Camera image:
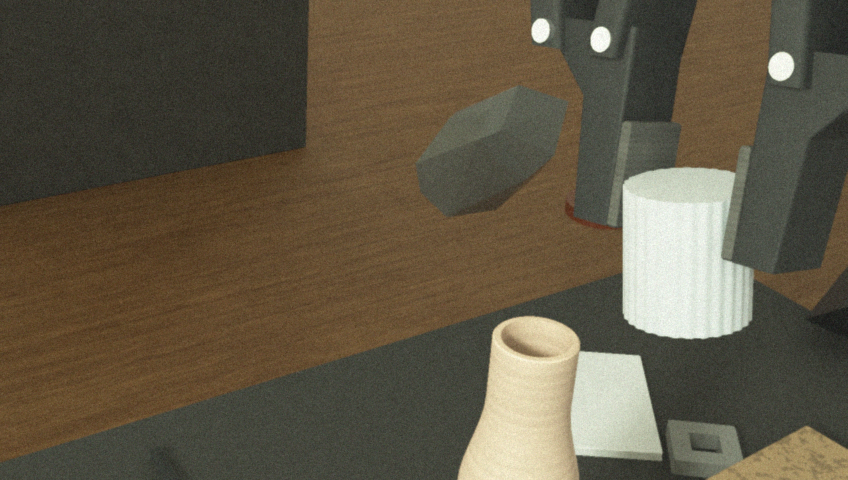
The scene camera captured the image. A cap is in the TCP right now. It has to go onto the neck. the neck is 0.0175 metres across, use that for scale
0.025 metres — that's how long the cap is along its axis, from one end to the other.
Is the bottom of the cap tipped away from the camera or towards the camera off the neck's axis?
towards
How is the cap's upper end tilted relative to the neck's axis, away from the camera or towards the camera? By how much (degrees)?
away, 6.9 degrees
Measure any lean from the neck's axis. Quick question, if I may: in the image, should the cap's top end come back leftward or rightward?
It should come back 8.3° rightward.
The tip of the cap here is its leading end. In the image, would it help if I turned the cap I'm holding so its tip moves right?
No
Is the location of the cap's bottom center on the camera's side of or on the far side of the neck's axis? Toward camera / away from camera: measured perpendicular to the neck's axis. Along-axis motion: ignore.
camera's side
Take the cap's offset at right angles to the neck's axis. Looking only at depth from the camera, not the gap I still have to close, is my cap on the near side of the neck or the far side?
It's on the near side.
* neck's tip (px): (536, 338)
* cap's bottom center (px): (686, 313)
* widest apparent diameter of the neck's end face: 88 px
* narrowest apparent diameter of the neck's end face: 45 px
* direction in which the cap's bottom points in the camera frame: [0.05, 0.95, 0.31]
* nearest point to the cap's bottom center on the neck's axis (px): (543, 282)
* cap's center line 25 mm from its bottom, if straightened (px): (709, 193)
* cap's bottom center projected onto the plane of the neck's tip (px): (676, 369)
